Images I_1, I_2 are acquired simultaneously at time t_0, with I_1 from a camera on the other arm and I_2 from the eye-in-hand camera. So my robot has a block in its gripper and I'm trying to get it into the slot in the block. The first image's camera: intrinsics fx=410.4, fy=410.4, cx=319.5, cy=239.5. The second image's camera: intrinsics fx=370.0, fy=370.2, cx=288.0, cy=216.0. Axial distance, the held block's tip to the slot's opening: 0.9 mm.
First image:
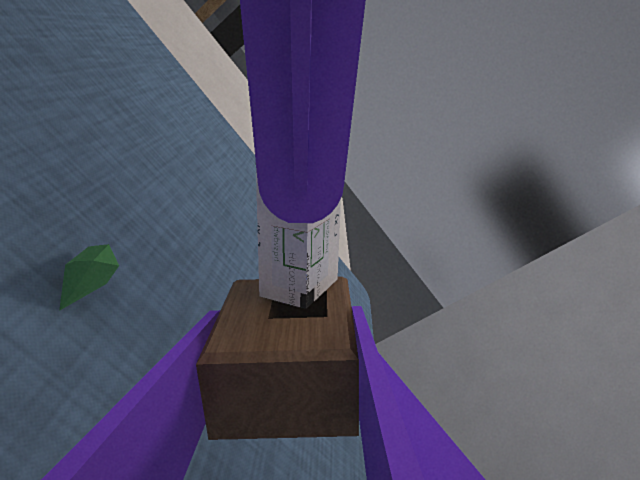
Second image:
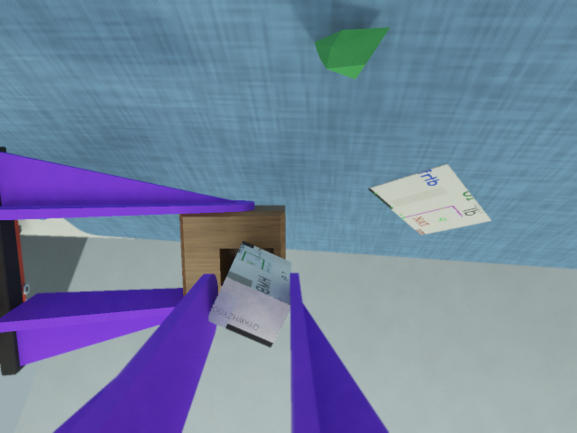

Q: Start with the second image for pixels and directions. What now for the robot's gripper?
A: Tilt the block's tail end 3 degrees nearer to the camera, pivoting on its tip. Twist it 26 degrees anticlockwise, as seen from its tail end. Move the block 4.9 mm to the left and 1.9 mm further from the camera. Then push it straight in.
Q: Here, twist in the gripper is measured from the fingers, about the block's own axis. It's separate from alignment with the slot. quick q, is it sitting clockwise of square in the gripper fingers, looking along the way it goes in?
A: yes
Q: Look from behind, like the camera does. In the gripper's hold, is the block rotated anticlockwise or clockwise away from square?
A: It's rotated clockwise by 26 degrees.
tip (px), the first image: (300, 287)
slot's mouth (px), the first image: (299, 298)
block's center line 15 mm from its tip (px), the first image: (300, 241)
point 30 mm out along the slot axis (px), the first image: (293, 198)
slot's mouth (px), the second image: (246, 267)
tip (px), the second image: (259, 267)
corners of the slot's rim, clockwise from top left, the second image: (219, 248), (273, 248), (274, 285), (220, 286)
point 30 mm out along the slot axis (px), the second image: (236, 292)
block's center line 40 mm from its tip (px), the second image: (249, 311)
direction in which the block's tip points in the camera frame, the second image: [0.00, -0.20, 0.98]
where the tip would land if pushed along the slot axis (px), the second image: (259, 267)
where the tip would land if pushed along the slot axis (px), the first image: (300, 290)
